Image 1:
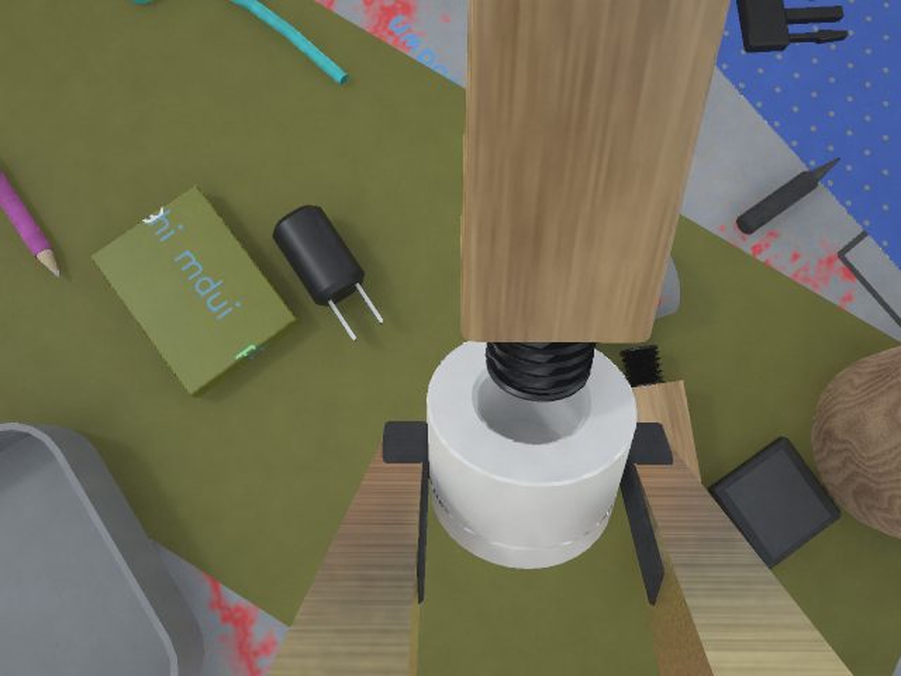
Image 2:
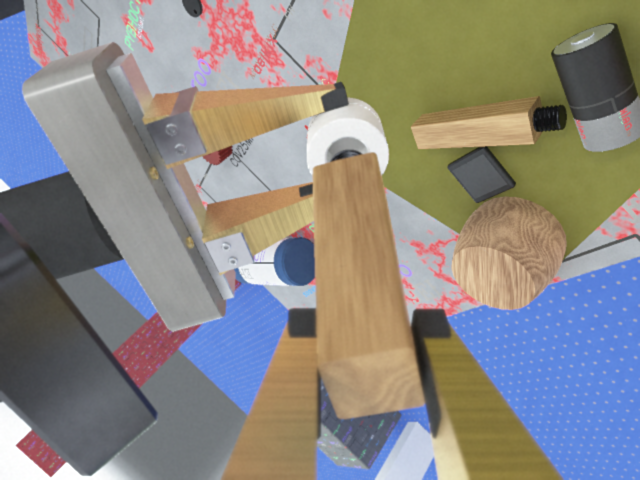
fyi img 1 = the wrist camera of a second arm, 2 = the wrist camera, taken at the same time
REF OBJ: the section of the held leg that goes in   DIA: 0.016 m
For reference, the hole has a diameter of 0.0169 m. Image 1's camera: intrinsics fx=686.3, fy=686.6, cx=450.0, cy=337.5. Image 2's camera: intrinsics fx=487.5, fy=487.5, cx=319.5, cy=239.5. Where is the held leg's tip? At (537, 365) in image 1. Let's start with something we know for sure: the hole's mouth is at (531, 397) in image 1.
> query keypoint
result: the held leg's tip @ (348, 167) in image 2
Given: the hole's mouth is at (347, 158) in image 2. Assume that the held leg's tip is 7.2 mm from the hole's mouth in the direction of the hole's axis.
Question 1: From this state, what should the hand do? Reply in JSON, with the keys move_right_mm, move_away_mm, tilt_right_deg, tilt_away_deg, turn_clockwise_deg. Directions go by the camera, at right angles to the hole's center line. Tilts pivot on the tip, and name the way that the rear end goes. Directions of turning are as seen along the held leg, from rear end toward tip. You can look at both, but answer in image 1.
{"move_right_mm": -0.4, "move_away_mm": 0.0, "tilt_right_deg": 0, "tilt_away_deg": 0, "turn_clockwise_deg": 0}
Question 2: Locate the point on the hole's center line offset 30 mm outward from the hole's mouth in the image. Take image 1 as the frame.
(550, 237)
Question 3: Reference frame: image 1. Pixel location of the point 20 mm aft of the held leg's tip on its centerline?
(551, 255)
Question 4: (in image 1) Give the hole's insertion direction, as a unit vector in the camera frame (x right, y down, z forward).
[0.00, 0.73, 0.68]
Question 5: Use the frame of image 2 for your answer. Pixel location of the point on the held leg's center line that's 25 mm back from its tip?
(352, 200)
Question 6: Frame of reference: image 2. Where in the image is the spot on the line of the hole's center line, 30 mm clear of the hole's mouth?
(352, 196)
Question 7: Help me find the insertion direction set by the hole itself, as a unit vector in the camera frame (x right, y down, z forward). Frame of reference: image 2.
[0.00, -0.58, 0.81]
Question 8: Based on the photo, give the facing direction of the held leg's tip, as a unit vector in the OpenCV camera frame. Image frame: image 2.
[0.00, -0.58, 0.81]
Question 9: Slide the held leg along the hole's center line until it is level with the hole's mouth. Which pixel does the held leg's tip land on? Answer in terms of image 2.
(347, 158)
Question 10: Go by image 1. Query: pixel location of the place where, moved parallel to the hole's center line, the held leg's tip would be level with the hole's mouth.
(533, 397)
